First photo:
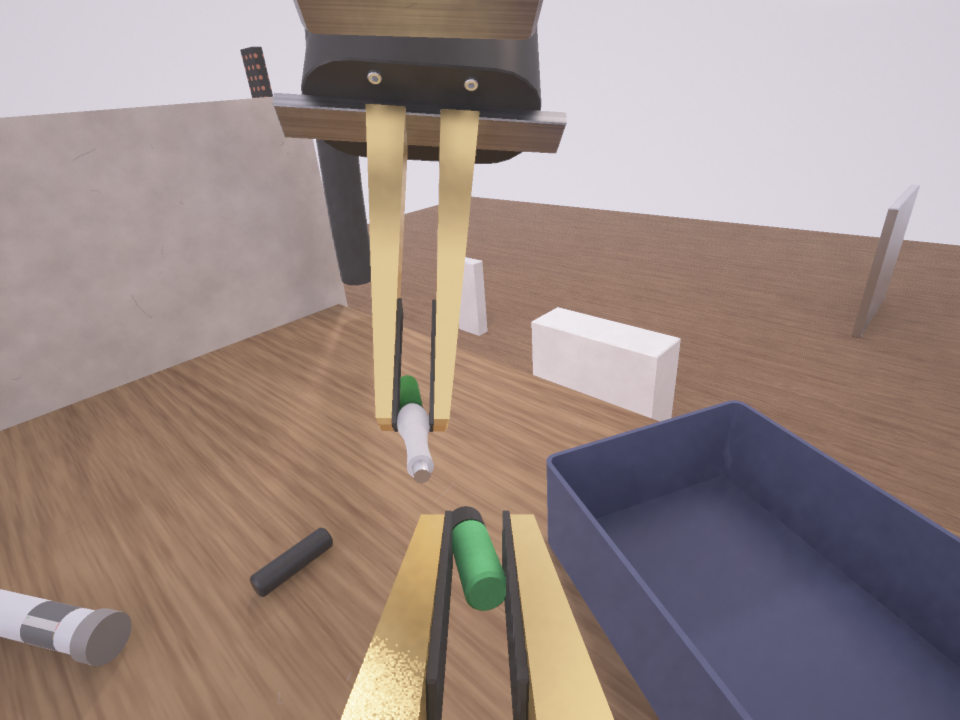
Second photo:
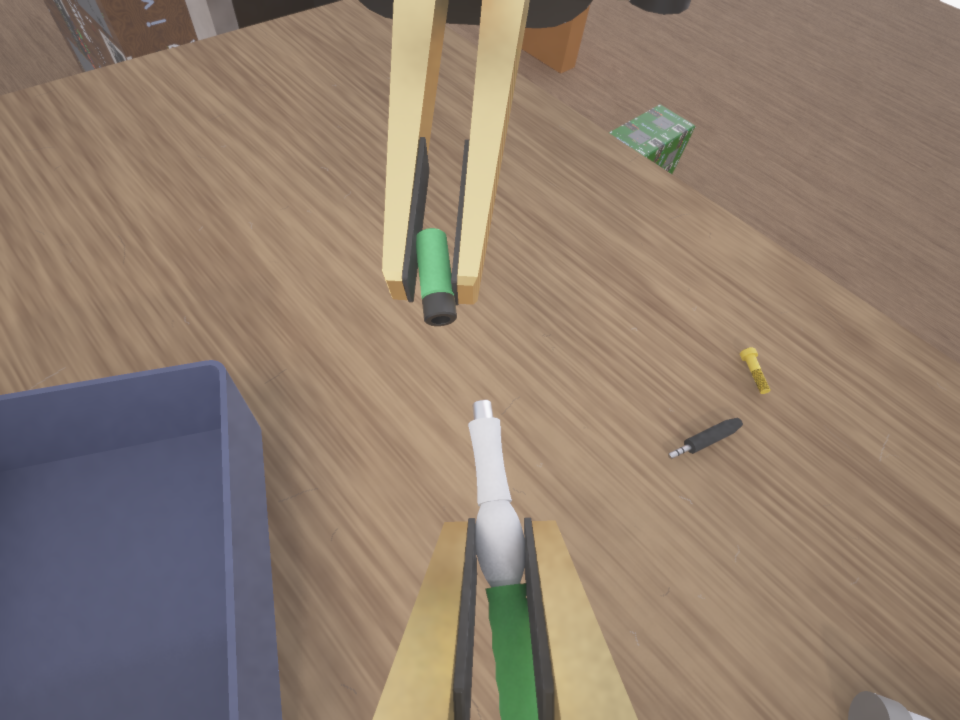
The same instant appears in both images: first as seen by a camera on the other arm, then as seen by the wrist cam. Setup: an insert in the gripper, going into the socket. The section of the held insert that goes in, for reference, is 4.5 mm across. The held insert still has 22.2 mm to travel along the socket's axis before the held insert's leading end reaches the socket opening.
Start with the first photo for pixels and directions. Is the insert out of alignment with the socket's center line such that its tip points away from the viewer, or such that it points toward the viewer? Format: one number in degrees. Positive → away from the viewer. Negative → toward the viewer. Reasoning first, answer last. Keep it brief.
Tip at [422, 476]
50 mm back along its center line: [409, 397]
If it were straight, that would be at [407, 412]
The difference has a component of 14.9 px toward the viewer
At about 2.71 px/mm, that's 14.9 / 2.71 = 5.5 mm
Its rear end leans asin(5.5 / 50) = 6° that way, so its tip points away from the viewer
Final answer: 6
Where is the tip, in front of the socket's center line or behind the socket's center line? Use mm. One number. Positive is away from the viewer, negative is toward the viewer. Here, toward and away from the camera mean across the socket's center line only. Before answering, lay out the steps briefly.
The first photo: tip at [422, 476], socket at [463, 521]
The second photo: tip at [481, 403], socket at [440, 320]
Let g be the gap along the axis, d the offset away from the first photo's camera, and s the offset to the right in the first photo
s ≈ -6.6 mm
In the first photo it looks 14.3 mm out along the axis: 0.54 g - 0.84 d - 0.04 s = 14.3
In the second photo it looks 20.0 mm out along the axis: 0.92 g + 0.39 d - 0.08 s = 20.0
Solving: g = 22.2 mm, d = -2.4 mm
Final answer: -2.4
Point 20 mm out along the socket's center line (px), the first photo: [450, 480]
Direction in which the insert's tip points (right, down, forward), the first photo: [0.19, 0.34, -0.92]
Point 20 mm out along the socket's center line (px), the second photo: [450, 399]
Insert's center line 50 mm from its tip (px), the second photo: [514, 652]
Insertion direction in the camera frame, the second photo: [-0.13, -0.94, 0.32]
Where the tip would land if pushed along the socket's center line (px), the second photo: [469, 315]
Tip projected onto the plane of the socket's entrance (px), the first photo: [432, 521]
